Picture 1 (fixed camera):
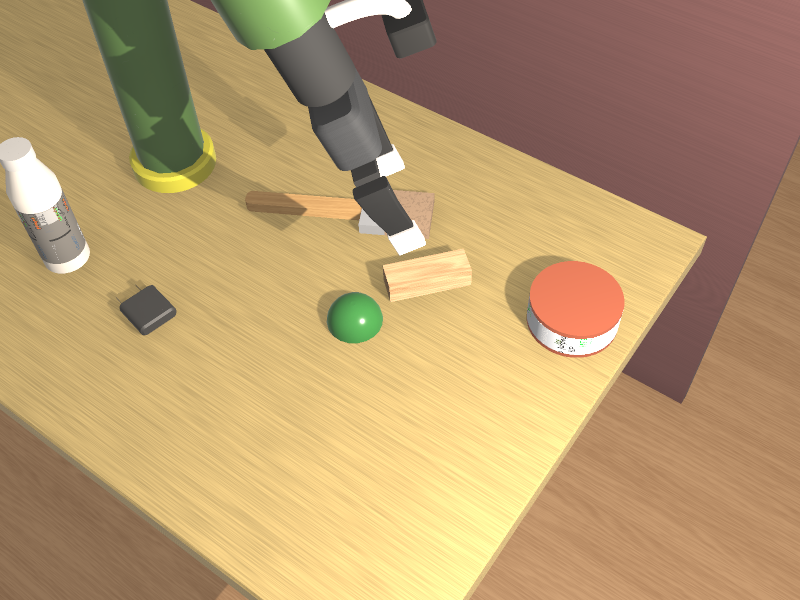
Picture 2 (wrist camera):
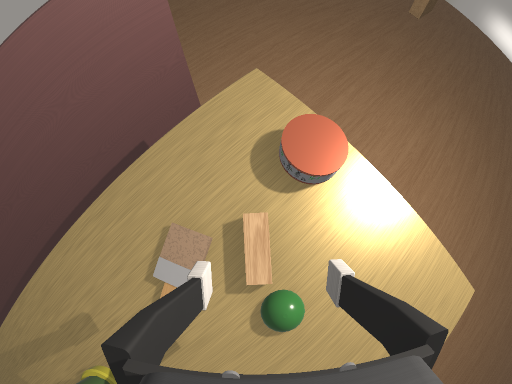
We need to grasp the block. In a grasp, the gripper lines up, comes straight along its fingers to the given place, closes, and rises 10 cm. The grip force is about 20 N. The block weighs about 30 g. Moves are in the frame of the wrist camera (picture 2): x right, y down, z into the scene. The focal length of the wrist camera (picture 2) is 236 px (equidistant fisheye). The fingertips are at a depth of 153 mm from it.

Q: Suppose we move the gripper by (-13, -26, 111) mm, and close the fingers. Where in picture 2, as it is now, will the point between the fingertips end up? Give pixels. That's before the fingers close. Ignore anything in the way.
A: (253, 221)

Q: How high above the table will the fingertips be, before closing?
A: 21 mm

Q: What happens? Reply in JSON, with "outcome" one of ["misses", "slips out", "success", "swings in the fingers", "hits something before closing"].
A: {"outcome": "success"}

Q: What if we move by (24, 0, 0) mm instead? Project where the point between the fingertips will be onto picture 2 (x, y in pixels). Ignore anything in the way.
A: (305, 277)

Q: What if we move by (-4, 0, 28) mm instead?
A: (263, 266)

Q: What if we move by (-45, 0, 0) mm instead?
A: (204, 277)

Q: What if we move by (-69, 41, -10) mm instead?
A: (174, 330)

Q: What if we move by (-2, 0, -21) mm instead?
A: (268, 290)

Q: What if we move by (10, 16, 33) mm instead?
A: (279, 281)

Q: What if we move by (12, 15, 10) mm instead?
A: (285, 291)

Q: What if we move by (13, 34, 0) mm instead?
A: (287, 319)
